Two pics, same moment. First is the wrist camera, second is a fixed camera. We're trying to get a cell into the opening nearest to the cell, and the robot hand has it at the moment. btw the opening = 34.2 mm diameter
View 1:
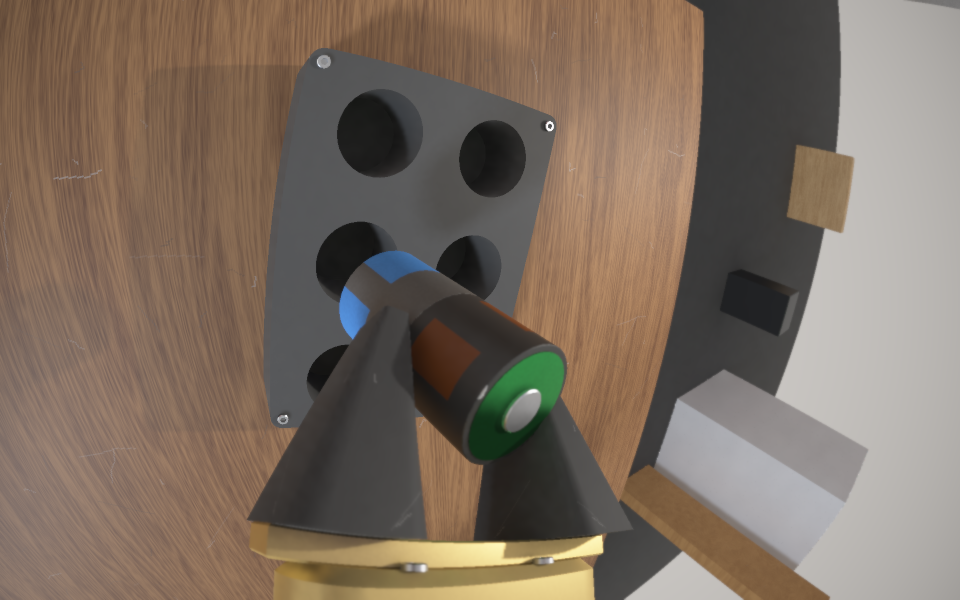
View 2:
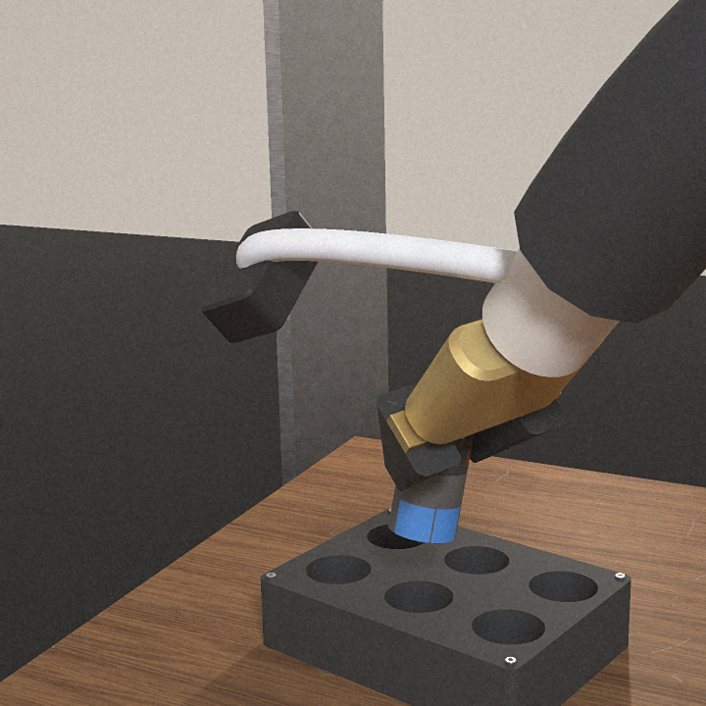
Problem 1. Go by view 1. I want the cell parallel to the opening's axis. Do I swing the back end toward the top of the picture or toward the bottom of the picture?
up

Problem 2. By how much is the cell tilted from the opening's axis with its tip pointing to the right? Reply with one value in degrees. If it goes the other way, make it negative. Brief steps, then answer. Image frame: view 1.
Tip at x=385, y=299
50 mm back along its center line: x=488, y=383
If it were straight, that would be at x=459, y=374
The difference has a component of 32.4 px to the right
At about 3.94 px/mm, that's 32.4 / 3.94 = 8.2 mm
Its back end leans asin(8.2 / 50) = 9° that way, so its tip points to the left
Answer: -9

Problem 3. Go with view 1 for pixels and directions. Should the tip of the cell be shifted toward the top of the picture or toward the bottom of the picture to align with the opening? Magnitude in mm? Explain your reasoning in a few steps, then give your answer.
Tip at x=385, y=299, opening at x=358, y=264
Gap along the axis ≈ 34.8 mm
Pushed straight in, it lands at x=357, y=269
Its miss has a component of 4.6 px toward the bottom of the picture
Scale that way ≈ 2.43 px/mm
Offset = 4.6 / 2.43 = 1.9 mm
Answer: up, 1.9 mm

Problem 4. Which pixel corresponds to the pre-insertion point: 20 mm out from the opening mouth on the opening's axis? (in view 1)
x=372, y=279

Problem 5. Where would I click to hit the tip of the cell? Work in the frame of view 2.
x=421, y=531

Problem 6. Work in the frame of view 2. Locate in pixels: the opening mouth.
x=418, y=596

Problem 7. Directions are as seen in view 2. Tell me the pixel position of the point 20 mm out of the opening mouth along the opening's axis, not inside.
x=418, y=559

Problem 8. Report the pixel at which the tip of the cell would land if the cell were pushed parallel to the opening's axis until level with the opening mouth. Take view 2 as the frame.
x=422, y=597
